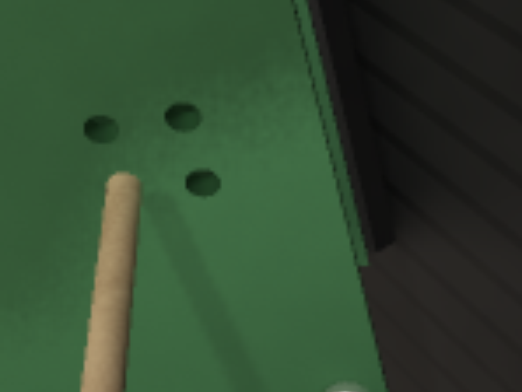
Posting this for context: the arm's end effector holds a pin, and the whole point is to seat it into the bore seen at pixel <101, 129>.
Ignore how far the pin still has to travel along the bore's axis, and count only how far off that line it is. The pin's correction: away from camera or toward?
Toward the camera.
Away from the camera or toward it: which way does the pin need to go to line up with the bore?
toward
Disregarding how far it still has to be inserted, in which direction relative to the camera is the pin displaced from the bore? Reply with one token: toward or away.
away
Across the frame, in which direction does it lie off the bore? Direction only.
right
